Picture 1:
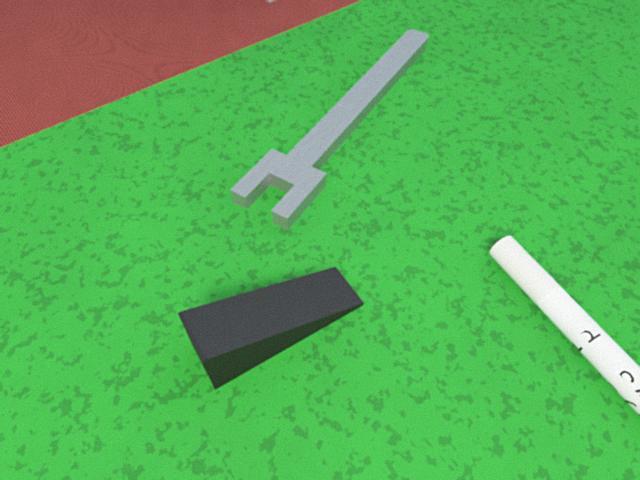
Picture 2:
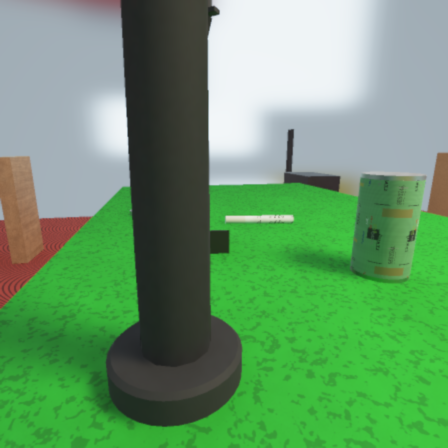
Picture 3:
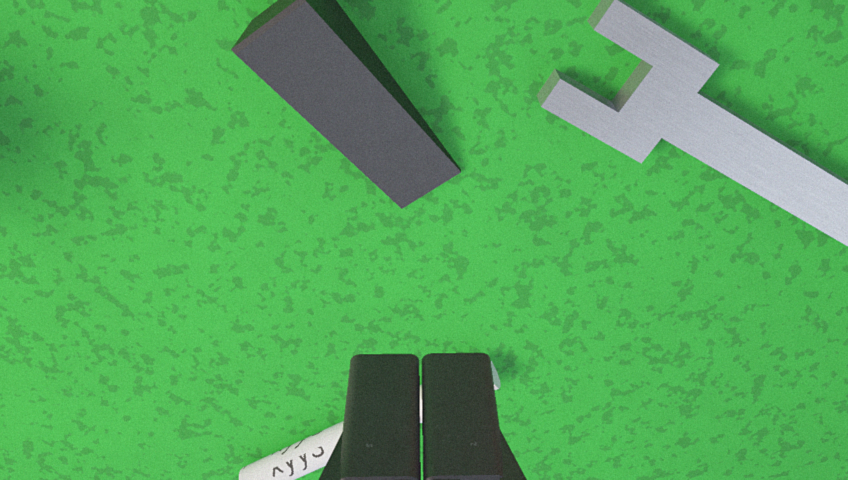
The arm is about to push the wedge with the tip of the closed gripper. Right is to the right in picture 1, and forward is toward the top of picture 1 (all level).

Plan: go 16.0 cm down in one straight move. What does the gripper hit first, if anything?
Nothing
